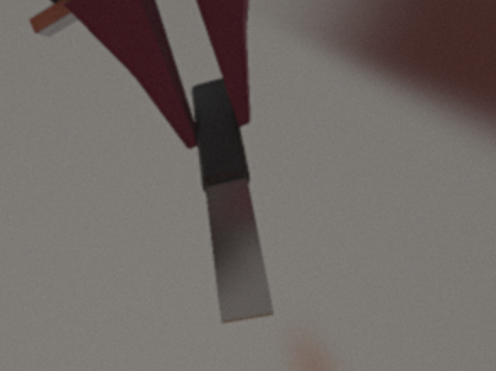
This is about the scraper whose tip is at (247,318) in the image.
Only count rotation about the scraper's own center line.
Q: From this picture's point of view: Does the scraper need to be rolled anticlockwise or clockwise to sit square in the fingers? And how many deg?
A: Anticlockwise, 12°
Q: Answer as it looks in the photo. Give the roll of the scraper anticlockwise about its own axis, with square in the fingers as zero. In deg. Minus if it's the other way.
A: -12
